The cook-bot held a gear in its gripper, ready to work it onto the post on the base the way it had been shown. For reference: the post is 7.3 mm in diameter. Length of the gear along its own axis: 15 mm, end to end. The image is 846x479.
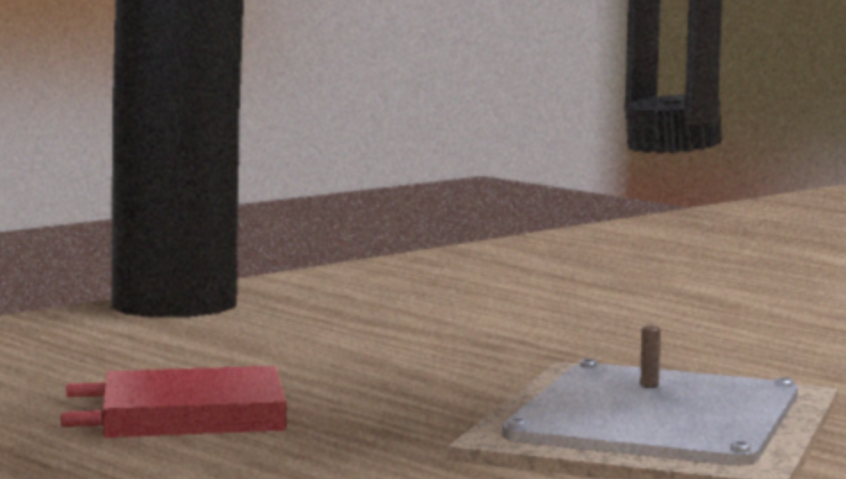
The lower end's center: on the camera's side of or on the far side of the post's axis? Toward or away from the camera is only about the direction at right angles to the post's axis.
camera's side

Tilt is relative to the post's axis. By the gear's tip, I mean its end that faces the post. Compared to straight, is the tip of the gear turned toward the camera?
No

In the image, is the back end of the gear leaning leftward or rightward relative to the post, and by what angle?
Leftward, 5.6°
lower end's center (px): [674, 144]
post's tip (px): [651, 327]
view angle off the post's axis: 77.4°
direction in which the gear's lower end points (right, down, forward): [0.07, 0.98, 0.20]

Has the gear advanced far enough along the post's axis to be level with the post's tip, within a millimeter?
no
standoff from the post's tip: 69 mm
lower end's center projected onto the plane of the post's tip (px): [668, 334]
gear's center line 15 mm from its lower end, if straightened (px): [676, 102]
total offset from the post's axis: 13 mm
